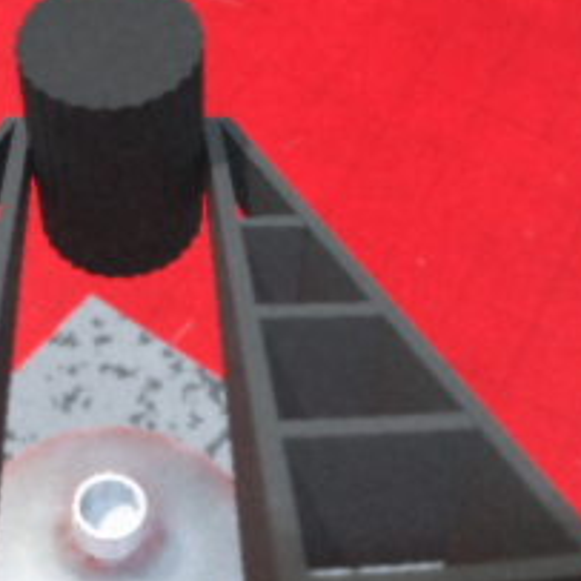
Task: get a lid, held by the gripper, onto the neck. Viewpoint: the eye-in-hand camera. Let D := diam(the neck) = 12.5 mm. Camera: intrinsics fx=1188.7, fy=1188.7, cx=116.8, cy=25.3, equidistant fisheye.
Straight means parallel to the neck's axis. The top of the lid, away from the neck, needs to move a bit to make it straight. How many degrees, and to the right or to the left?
3° to the right

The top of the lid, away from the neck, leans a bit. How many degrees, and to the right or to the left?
3° to the left

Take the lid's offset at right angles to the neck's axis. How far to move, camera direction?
4 mm toward the camera.

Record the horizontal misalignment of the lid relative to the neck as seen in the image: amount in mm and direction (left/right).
2 mm right

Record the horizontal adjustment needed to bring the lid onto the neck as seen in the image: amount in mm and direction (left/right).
2 mm left
